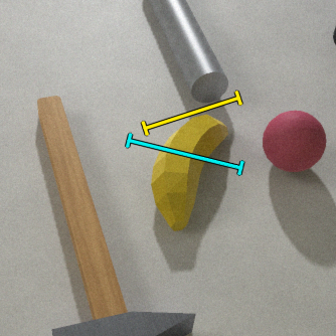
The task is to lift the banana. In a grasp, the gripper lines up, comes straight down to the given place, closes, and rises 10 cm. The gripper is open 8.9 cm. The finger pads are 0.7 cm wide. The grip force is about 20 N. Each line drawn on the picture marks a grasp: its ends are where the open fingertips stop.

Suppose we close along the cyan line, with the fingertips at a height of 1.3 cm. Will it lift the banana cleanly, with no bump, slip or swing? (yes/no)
yes
